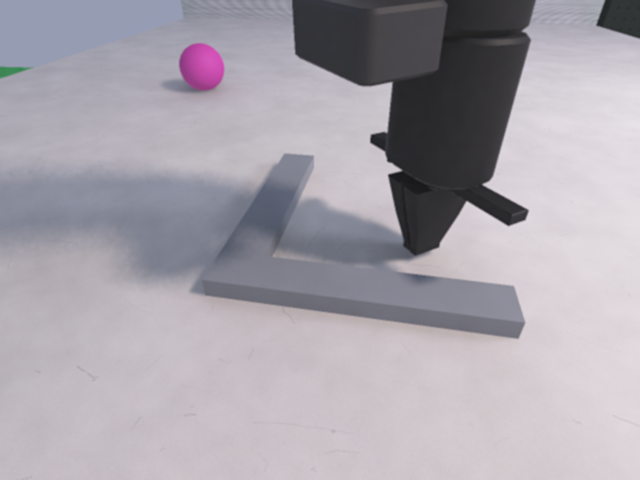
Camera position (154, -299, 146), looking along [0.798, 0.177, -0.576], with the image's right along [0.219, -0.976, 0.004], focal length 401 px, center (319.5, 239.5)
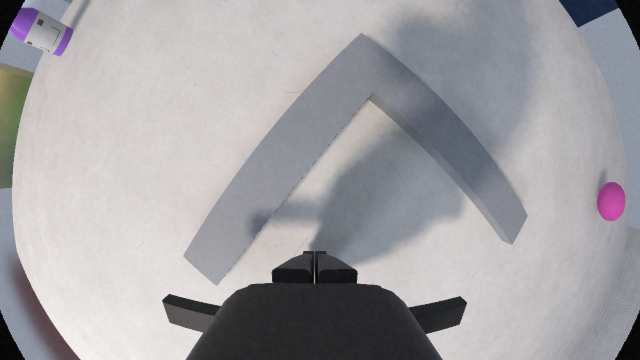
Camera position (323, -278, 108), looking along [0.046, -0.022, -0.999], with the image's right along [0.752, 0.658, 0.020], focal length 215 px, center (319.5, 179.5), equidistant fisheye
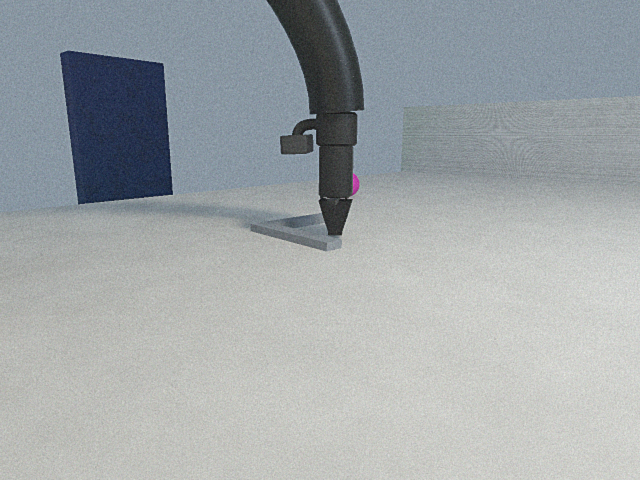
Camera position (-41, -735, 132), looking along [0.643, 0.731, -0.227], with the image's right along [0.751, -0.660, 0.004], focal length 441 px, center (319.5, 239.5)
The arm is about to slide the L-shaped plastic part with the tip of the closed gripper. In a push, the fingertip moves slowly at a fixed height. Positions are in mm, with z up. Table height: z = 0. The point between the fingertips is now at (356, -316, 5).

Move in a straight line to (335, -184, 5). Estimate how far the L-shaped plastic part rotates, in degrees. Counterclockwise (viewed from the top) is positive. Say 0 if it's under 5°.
0

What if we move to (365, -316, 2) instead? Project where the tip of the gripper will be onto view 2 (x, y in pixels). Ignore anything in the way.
(327, 273)
